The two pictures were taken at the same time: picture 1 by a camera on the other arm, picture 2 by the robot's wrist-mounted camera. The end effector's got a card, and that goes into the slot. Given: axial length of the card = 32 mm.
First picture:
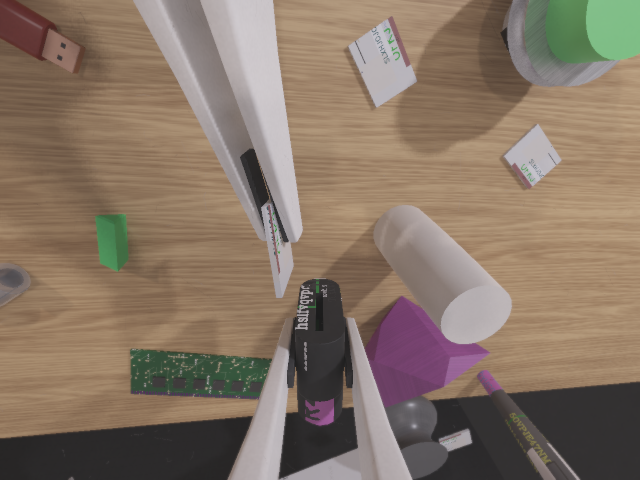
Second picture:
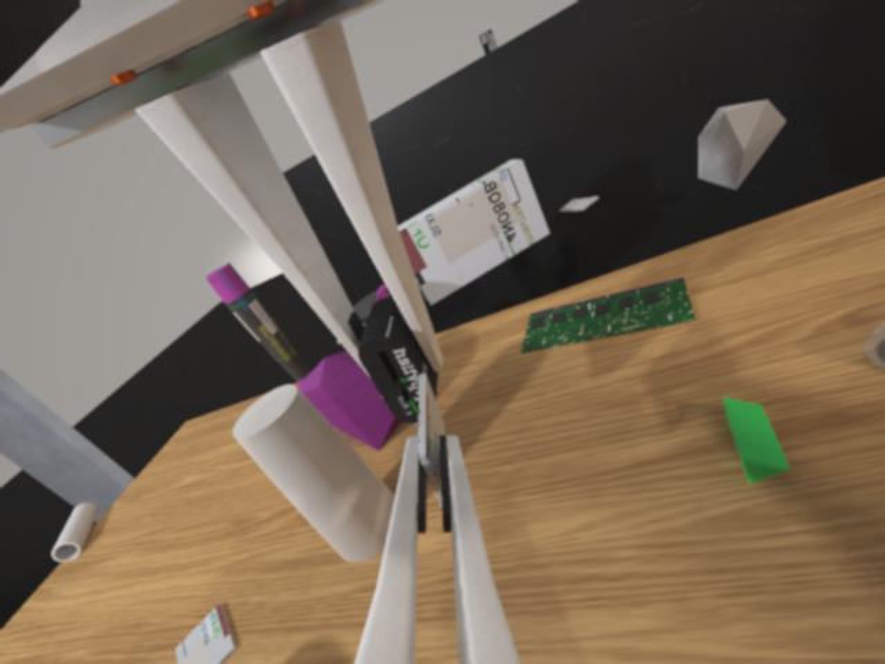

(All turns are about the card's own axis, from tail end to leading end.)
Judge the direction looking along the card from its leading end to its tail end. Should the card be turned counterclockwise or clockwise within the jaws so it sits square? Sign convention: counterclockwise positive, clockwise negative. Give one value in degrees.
14.5

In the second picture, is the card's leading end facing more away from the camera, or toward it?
away

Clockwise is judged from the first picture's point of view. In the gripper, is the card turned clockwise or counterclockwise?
counterclockwise

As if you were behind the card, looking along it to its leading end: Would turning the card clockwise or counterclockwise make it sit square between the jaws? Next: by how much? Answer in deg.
clockwise, 14.5°
